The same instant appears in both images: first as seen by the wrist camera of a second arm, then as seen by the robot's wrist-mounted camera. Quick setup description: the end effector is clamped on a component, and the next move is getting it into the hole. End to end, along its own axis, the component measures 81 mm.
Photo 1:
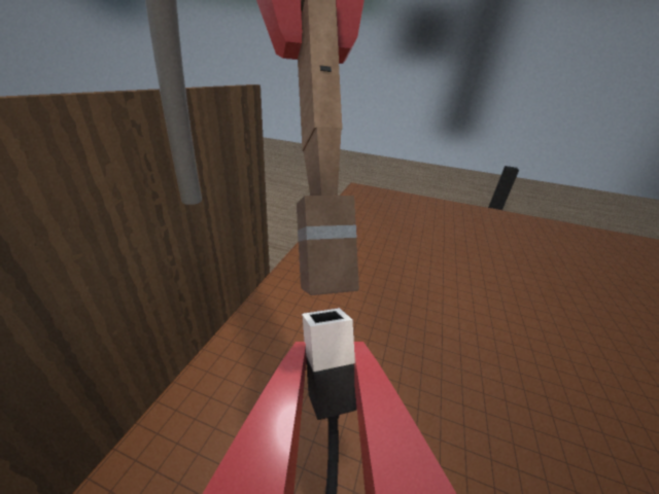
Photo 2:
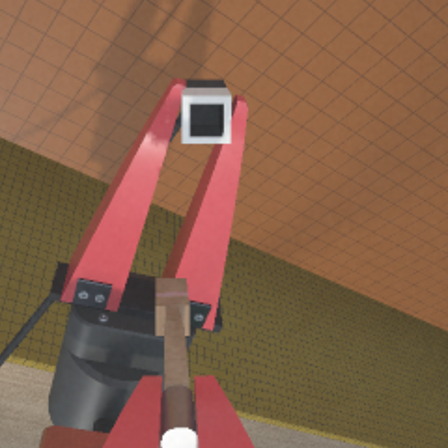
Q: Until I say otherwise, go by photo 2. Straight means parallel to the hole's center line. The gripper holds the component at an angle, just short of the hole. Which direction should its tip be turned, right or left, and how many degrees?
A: Right, 2 degrees
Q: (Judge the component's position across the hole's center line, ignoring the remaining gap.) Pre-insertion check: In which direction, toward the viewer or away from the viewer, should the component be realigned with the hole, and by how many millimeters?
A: Toward the viewer, 58.7 mm
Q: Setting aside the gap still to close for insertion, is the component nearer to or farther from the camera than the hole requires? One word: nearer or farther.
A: farther
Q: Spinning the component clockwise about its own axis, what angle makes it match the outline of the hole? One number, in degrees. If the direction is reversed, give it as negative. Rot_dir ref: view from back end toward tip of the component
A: 0
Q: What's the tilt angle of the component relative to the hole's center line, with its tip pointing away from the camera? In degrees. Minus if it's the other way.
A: 5
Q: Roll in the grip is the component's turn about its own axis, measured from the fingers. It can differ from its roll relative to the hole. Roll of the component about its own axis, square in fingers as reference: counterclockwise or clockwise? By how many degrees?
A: 0°
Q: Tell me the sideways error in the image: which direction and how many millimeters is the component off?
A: Left, 17.1 mm
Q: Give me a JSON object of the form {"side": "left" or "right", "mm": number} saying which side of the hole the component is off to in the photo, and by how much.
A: {"side": "left", "mm": 17.1}
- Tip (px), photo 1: (328, 290)
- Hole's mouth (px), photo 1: (326, 316)
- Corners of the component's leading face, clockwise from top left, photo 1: (302, 289), (342, 285), (357, 291), (310, 295)
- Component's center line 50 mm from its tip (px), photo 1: (317, 82)
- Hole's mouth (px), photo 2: (206, 120)
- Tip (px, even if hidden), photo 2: (171, 291)
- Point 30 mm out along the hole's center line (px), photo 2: (211, 141)
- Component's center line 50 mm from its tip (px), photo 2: (175, 372)
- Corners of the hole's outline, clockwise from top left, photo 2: (190, 104), (223, 104), (222, 136), (190, 136)
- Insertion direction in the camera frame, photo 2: [-0.02, -0.35, 0.94]
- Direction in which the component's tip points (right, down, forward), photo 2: [-0.05, -0.27, 0.96]
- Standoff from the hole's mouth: 26.7 mm
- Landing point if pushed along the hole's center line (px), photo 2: (171, 257)
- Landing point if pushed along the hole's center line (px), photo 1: (335, 395)
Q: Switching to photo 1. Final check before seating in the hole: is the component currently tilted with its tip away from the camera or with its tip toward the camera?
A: It is tilted with its tip 5° toward the camera.
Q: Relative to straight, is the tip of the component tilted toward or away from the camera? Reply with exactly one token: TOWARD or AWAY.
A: TOWARD
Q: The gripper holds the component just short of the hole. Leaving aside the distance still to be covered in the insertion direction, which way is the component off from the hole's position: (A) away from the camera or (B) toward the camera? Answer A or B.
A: B
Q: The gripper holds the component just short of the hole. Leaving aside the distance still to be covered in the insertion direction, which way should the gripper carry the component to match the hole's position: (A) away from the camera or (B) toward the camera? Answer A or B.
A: A
